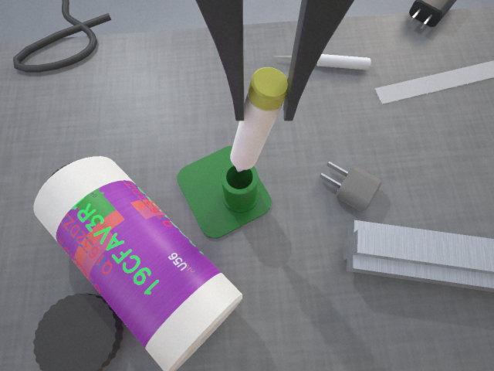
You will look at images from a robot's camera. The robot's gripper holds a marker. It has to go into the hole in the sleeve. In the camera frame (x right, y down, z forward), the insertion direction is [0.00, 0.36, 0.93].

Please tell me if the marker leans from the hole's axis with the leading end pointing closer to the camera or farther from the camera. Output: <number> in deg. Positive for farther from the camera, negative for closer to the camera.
1
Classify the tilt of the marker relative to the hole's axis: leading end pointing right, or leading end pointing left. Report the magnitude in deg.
Left, 9°
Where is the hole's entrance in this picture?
(239, 176)
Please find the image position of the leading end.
(238, 170)
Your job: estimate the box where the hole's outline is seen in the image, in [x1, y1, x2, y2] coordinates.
[226, 164, 252, 189]
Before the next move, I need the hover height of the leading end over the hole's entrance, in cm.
0.97 cm
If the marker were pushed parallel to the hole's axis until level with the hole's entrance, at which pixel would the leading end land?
(239, 176)
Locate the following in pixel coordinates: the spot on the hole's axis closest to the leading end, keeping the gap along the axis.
(239, 171)
